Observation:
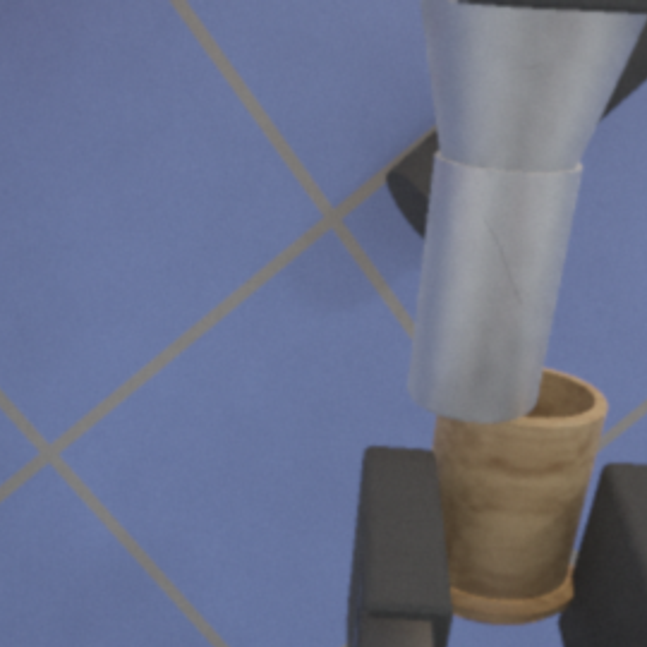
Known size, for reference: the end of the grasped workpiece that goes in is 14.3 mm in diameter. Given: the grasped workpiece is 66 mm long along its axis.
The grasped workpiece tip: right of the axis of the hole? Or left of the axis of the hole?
Left
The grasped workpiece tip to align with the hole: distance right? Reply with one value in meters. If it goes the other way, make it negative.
+0.0057
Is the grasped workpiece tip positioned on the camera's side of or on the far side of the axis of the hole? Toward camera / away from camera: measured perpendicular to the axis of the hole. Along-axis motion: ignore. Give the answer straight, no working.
Camera's side
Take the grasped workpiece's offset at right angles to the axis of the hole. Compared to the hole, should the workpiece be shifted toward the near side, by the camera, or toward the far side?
Toward the far side, 5.1 mm.
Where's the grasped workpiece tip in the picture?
[470, 398]
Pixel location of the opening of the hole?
[523, 390]
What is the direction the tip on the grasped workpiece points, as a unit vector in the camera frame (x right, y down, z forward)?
[-0.05, 0.84, 0.53]
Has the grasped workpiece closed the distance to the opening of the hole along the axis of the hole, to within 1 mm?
Yes
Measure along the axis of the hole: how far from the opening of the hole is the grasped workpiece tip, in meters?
0.0001 m
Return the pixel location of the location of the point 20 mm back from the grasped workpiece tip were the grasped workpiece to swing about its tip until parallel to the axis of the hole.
[500, 210]
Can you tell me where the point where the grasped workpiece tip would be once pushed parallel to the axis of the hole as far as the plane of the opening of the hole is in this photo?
[470, 399]
